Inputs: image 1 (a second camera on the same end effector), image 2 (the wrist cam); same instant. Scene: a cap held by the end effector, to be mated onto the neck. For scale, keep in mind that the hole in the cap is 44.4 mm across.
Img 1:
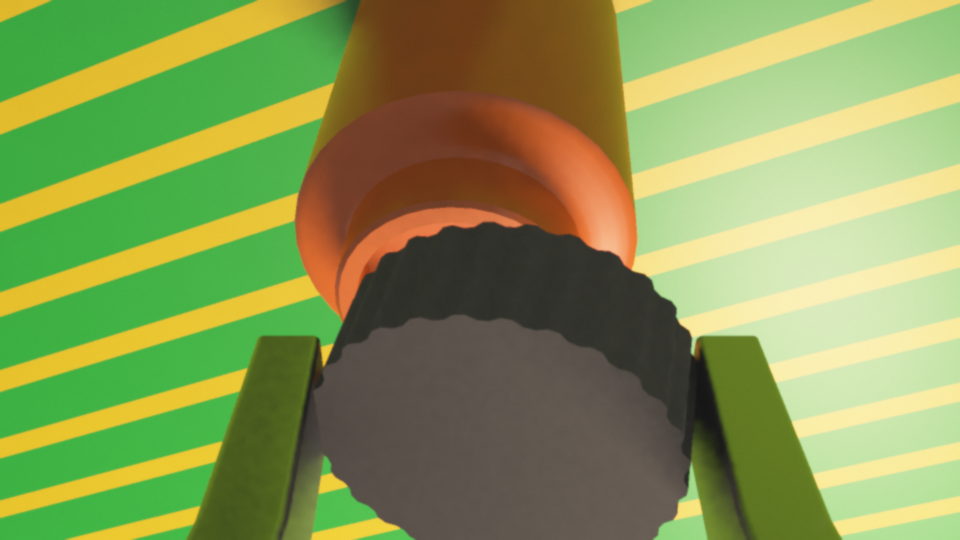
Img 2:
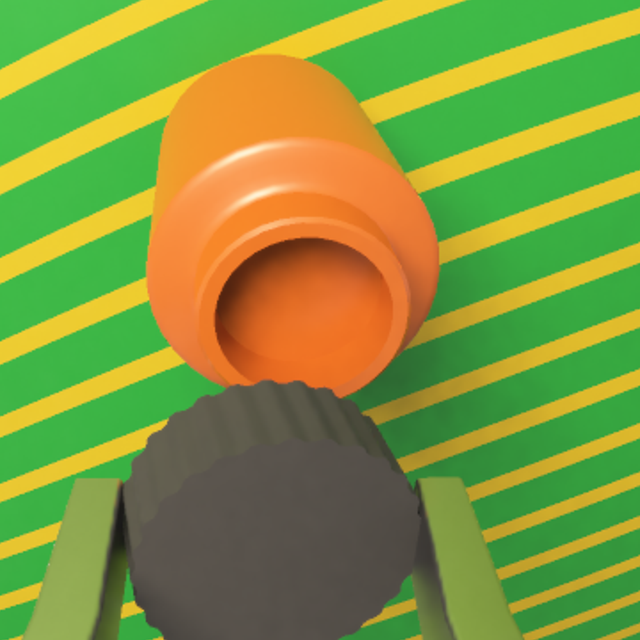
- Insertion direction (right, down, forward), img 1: [0.05, -0.62, 0.78]
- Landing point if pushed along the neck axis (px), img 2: (249, 396)
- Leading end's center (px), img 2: (259, 499)
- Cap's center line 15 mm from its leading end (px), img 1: (498, 443)
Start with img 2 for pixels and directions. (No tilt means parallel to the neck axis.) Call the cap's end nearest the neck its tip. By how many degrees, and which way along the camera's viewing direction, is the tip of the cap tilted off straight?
2° away from the camera
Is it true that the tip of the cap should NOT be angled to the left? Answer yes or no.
yes
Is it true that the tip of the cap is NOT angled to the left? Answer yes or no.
no
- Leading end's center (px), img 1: (518, 360)
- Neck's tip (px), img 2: (304, 319)
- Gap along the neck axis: 32 mm
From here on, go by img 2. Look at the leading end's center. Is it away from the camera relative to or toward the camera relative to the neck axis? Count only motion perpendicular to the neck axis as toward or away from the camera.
Away
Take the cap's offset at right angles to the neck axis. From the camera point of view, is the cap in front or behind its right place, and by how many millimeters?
Behind, 16 mm
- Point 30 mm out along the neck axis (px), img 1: (444, 435)
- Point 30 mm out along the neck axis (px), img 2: (324, 408)
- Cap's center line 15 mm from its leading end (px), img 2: (278, 555)
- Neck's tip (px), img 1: (458, 305)
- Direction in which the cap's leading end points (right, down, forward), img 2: [-0.20, -0.54, 0.81]
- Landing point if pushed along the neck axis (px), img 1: (524, 223)
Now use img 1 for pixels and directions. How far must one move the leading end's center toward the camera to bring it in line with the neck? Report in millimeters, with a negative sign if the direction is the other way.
-18
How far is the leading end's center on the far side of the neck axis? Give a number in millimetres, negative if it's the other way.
-18
